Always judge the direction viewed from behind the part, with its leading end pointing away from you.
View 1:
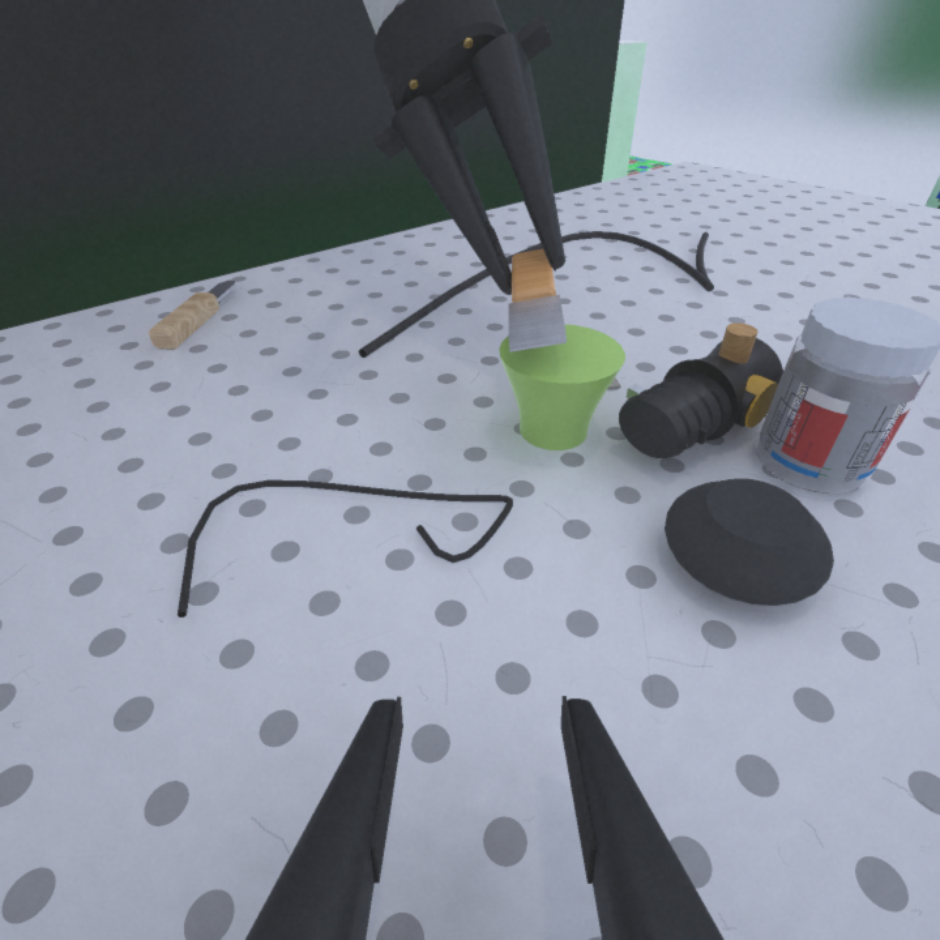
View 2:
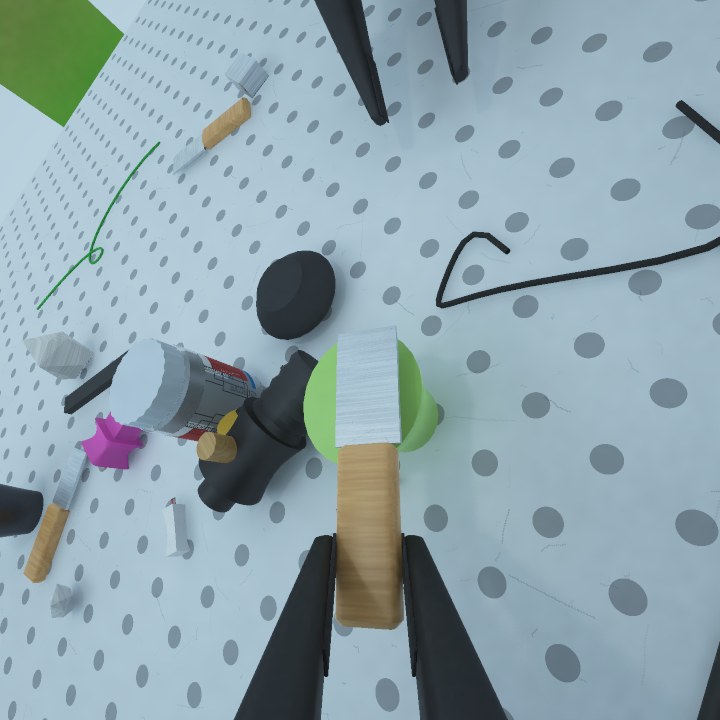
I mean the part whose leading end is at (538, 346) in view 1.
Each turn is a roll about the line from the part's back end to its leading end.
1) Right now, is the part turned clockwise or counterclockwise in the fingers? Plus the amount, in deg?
19° counterclockwise
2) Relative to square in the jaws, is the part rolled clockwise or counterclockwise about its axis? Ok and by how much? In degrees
19° counterclockwise
